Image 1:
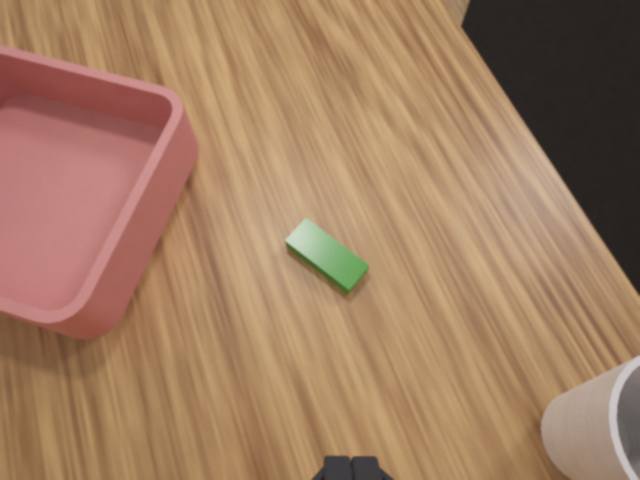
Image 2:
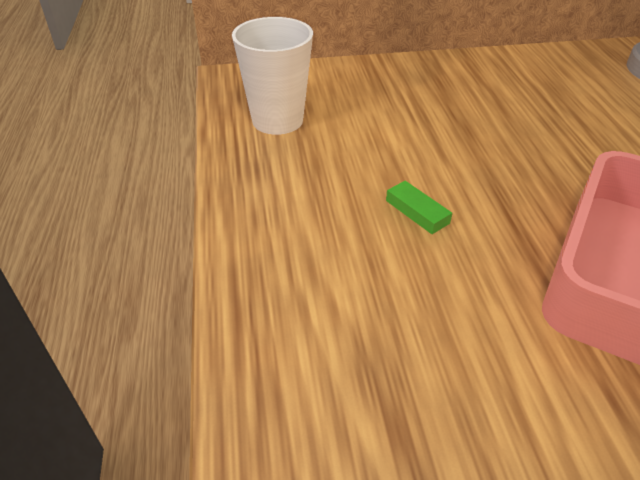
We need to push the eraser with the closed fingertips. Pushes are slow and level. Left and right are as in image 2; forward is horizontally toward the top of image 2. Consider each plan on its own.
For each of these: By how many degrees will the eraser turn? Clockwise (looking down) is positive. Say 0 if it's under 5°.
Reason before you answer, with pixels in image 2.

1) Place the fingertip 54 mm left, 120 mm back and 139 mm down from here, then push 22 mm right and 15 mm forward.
Center of mass: [418, 206]
Path: [379, 208] to [404, 196]
Looking along the push, its line passes 15 mm left of the center of mass.
Pushing on the left turns it clockwise.
Answer: 34

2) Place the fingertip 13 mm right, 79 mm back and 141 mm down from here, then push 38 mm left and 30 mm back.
Center of mass: [418, 206]
Path: [452, 179] to [413, 201]
Looking along the push, its line passes 8 mm right of the center of mass.
Pushing on the right turns it counterclockwise.
Answer: -26

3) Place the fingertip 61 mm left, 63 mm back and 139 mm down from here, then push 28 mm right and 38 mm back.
Center of mass: [418, 206]
Path: [365, 165] to [401, 192]
The line of the push goes through the center of mass.
That leaves almost no lever to turn it.
Answer: 0

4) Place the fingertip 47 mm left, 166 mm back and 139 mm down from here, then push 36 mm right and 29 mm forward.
Center of mass: [418, 206]
Path: [392, 247] to [435, 221]
Looking along the push, its line passes 22 mm right of the center of mass.
Pushing on the right turns it counterclockwise.
Answer: -26

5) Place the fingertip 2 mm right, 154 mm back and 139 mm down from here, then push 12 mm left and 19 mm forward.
Center of mass: [418, 206]
Path: [455, 236] to [436, 220]
The line of the push goes through the center of mass.
That leaves almost no lever to turn it.
Answer: 0
